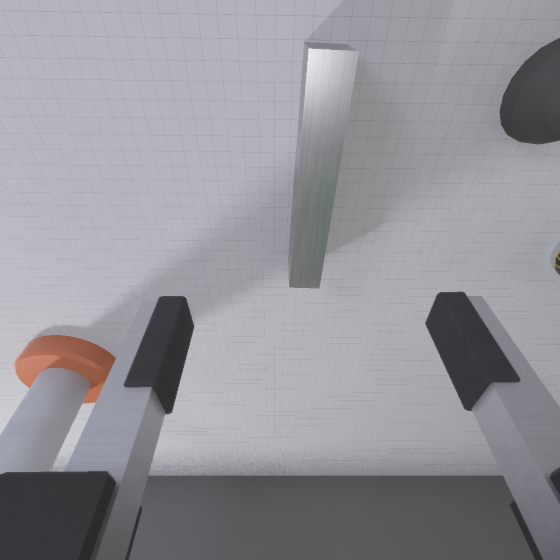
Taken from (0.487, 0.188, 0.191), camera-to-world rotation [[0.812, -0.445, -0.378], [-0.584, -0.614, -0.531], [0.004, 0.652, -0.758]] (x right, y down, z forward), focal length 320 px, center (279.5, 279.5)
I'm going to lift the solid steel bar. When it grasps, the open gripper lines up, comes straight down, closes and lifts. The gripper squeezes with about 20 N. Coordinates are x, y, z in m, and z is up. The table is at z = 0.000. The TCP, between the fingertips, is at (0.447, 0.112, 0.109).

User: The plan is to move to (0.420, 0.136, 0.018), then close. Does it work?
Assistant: No

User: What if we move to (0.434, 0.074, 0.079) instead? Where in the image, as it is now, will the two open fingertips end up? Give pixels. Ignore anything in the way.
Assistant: (238, 321) and (409, 318)

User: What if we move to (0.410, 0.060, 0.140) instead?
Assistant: (204, 468) and (412, 466)
